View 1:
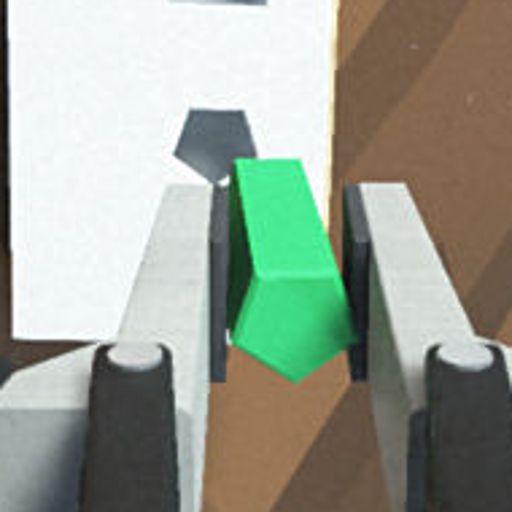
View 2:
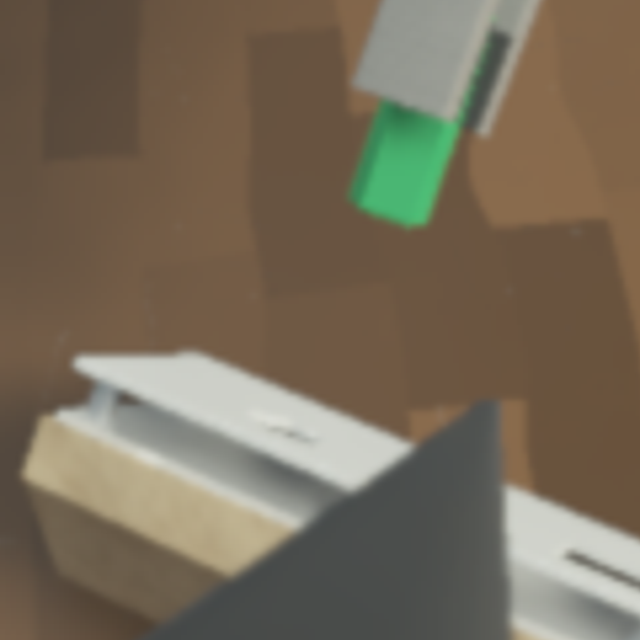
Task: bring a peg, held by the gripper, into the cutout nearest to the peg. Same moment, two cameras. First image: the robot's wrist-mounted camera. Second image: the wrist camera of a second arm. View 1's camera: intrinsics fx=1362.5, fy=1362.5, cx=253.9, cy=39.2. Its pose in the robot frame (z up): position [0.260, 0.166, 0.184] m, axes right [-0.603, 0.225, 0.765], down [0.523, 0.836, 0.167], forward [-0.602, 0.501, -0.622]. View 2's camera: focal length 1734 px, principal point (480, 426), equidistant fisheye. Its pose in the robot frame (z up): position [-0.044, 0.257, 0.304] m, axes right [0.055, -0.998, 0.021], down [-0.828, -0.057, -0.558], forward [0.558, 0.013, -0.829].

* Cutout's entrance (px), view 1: (214, 146)
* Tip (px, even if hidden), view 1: (267, 199)
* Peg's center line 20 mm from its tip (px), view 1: (280, 255)
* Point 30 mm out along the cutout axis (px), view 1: (208, 207)
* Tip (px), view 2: (385, 214)
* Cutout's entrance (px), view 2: (287, 428)
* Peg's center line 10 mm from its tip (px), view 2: (403, 161)
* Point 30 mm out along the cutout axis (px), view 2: (342, 277)
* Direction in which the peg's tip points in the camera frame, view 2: [-0.32, 0.92, 0.21]
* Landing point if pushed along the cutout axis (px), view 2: (301, 444)
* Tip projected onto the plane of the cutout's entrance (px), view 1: (265, 111)
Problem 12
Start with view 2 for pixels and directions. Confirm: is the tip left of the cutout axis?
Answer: No
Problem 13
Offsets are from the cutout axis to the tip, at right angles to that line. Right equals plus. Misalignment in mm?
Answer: 3.4 mm
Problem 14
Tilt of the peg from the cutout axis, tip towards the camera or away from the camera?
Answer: Away
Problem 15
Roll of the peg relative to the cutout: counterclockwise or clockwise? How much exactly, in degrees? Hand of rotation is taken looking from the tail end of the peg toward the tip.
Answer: 2° counterclockwise
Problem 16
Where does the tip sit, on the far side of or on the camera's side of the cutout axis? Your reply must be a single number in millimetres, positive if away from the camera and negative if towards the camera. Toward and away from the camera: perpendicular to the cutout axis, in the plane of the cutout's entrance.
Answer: -10.2
